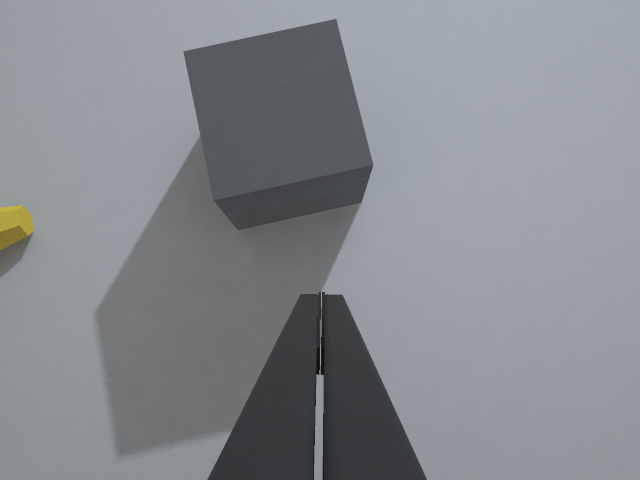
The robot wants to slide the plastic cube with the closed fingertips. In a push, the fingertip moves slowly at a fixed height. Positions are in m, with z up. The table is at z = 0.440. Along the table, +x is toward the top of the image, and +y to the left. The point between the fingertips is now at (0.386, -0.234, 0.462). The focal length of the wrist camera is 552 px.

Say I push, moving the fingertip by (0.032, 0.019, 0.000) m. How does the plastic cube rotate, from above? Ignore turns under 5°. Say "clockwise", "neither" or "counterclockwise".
clockwise
